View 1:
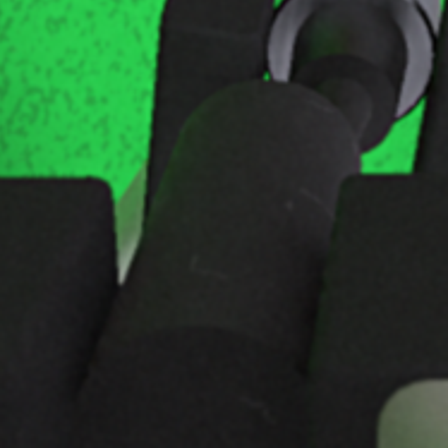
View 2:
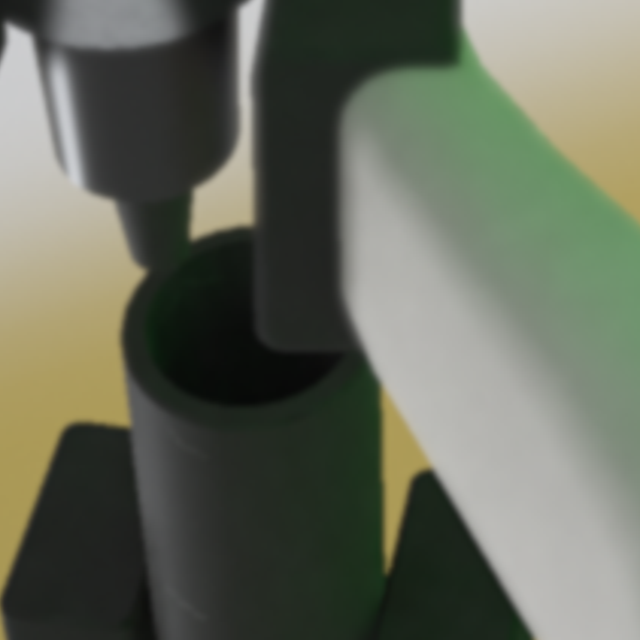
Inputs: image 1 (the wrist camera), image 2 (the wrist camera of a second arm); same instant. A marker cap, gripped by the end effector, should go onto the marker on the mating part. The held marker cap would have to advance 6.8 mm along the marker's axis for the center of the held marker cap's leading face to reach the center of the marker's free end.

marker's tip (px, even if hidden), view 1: (333, 145)
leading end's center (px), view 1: (269, 165)
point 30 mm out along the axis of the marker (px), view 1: (307, 290)
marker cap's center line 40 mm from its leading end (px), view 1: (211, 387)
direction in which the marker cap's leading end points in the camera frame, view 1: [-0.08, -0.33, 0.94]
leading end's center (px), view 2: (251, 320)
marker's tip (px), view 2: (159, 248)
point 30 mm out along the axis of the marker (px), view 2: (190, 541)
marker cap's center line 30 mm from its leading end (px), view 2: (271, 597)
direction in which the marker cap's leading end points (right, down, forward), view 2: [0.07, -0.77, -0.64]
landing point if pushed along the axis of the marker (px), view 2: (246, 248)
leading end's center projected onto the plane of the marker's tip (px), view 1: (276, 136)

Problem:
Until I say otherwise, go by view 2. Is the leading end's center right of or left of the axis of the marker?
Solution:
right
